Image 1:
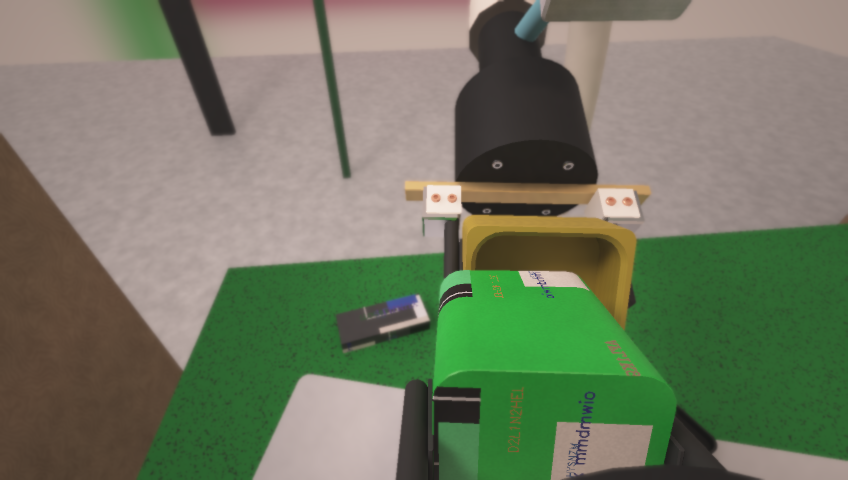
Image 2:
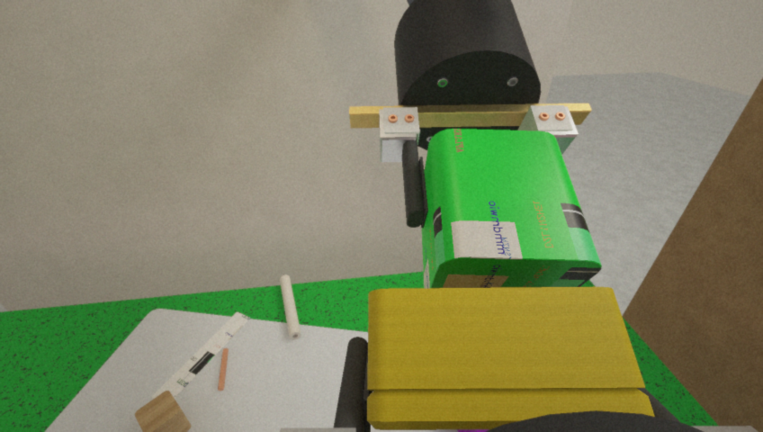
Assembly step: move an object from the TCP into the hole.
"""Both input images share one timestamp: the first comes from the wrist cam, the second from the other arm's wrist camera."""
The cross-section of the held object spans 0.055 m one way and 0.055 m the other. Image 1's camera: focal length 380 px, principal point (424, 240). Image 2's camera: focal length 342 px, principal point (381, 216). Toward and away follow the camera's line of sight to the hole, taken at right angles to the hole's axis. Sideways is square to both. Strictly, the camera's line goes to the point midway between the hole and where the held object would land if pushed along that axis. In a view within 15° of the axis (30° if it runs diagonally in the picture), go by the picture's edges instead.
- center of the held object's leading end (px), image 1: (509, 335)
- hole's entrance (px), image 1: (545, 306)
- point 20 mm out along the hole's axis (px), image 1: (560, 327)
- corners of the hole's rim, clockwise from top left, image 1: (477, 235), (626, 239), (608, 373), (471, 368)
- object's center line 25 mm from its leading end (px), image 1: (520, 376)
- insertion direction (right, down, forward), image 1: [0.04, -0.21, 0.98]
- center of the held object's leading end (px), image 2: (501, 290)
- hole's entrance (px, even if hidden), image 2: (467, 314)
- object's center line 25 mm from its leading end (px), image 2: (491, 235)
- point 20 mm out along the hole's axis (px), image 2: (461, 260)
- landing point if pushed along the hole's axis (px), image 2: (506, 319)
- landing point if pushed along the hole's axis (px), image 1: (505, 324)
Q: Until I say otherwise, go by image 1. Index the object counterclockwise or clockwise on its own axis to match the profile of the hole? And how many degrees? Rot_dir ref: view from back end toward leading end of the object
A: 1° clockwise
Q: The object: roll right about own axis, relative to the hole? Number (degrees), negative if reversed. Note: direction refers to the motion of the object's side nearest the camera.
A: -1
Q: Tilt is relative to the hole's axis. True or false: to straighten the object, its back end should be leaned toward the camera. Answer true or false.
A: true
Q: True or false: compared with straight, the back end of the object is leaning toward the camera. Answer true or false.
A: false
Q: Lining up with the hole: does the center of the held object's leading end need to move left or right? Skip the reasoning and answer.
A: right
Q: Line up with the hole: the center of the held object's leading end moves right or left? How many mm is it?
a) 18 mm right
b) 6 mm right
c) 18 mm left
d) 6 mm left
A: a
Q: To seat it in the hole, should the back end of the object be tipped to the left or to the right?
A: right
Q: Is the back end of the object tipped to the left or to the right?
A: left
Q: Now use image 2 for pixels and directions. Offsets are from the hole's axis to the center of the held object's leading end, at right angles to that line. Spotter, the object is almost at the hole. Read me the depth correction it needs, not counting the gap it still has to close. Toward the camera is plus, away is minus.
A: +12 mm
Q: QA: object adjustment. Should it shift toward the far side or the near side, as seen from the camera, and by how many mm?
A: Near side, 12 mm
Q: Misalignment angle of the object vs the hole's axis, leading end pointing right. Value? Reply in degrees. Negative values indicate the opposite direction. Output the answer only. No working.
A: 0
